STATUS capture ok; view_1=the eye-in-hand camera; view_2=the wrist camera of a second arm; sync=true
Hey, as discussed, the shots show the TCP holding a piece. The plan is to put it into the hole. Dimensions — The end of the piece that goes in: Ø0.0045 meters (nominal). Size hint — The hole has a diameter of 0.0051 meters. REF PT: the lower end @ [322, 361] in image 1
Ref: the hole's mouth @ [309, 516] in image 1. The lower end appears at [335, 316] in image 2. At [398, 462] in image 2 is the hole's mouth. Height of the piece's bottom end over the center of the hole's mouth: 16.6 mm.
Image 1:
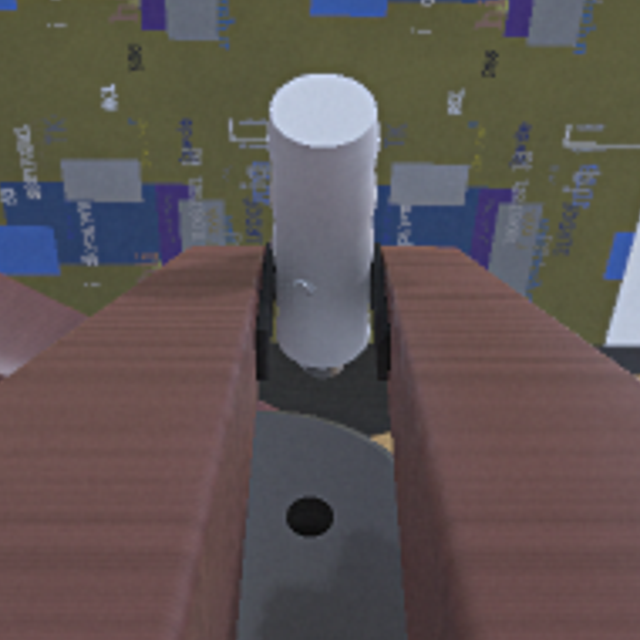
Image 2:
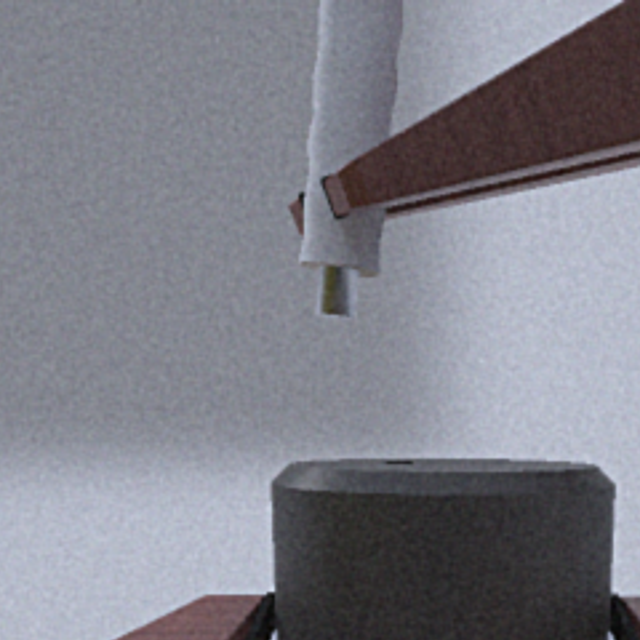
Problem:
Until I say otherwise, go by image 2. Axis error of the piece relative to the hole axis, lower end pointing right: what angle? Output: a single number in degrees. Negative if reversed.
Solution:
-6
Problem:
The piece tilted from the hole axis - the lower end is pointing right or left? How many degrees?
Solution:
left, 6°
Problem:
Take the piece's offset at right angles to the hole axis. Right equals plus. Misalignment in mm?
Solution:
-7.2 mm
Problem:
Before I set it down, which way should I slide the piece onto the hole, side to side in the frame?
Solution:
Right
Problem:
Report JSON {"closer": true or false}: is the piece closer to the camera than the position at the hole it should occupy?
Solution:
{"closer": true}
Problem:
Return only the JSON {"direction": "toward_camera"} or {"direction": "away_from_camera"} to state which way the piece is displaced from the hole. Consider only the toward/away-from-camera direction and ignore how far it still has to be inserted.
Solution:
{"direction": "toward_camera"}
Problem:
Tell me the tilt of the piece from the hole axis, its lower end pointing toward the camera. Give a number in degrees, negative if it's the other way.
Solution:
0
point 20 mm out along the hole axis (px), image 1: [315, 394]
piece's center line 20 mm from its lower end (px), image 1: [323, 227]
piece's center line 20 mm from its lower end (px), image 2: [351, 129]
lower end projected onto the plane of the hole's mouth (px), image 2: [338, 462]
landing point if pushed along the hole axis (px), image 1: [317, 461]
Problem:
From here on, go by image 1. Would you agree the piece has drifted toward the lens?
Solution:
No
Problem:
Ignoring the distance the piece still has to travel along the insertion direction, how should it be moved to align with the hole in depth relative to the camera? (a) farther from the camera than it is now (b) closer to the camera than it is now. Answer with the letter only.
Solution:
b
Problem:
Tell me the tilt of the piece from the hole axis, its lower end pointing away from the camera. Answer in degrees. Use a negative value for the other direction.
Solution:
6
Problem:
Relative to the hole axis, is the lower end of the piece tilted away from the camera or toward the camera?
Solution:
away
